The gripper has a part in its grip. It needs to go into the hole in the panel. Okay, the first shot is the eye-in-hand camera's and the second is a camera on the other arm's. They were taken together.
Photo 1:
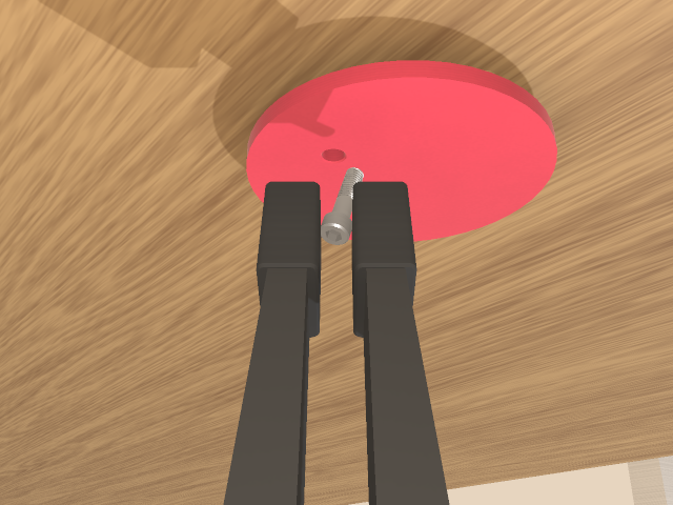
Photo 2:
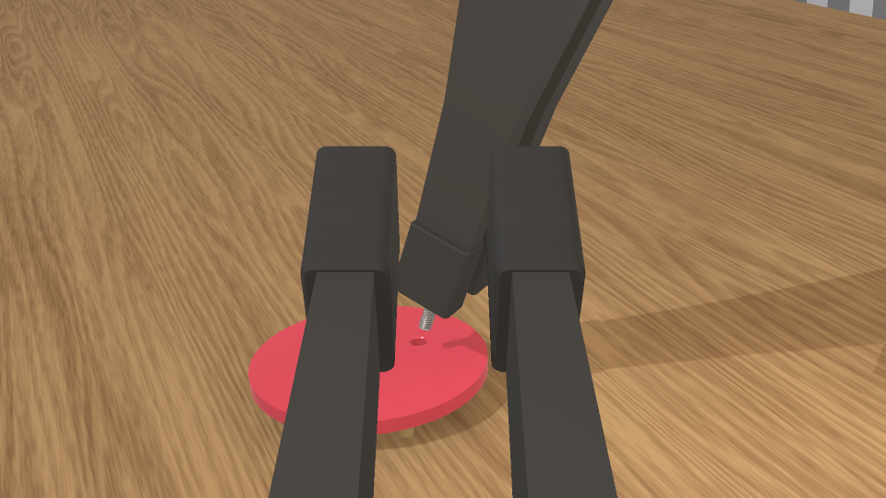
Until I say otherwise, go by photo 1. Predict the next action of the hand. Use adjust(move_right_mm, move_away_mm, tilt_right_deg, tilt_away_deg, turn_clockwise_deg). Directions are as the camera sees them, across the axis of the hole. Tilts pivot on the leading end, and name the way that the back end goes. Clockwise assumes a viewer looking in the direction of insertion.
adjust(-4.8, 5.4, 14, 16, 0)

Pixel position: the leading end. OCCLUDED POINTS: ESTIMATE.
(355, 173)

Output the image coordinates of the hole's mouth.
(333, 156)

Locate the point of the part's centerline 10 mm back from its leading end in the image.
(344, 205)

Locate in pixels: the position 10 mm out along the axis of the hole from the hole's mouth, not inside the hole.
(333, 194)

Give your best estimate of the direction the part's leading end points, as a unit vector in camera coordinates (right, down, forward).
[0.24, -0.73, 0.64]

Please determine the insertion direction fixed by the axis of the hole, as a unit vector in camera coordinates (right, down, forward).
[0.00, -0.90, 0.43]

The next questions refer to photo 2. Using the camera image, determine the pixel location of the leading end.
(424, 327)

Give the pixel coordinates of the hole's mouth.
(418, 341)

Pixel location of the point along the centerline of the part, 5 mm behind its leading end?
(429, 313)

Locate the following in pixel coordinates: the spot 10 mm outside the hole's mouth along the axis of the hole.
(416, 312)

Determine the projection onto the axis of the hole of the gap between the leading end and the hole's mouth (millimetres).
8.0 mm

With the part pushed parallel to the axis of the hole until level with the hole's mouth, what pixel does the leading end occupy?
(425, 351)

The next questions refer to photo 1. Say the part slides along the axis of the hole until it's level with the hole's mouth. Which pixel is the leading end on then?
(354, 142)

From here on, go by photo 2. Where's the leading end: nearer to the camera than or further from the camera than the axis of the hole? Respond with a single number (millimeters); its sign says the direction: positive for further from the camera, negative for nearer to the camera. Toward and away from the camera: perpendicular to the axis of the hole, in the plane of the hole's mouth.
-6.9

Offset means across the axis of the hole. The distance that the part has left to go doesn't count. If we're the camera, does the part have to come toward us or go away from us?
away from us
